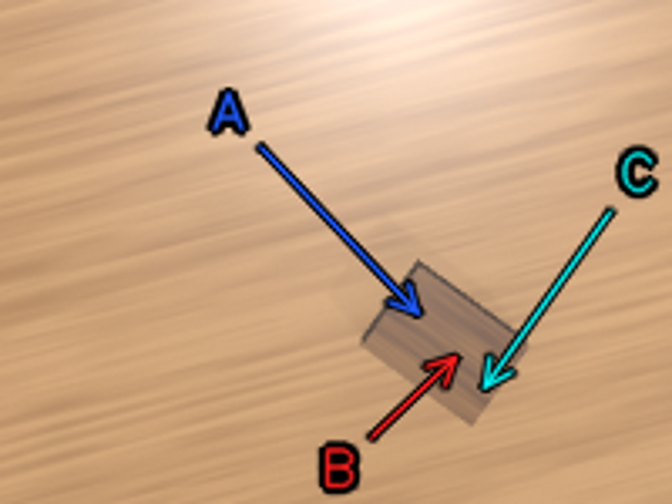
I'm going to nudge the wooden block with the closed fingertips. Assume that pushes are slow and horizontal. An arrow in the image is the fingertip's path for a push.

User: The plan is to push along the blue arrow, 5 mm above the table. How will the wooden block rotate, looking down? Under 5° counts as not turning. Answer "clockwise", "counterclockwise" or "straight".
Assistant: straight
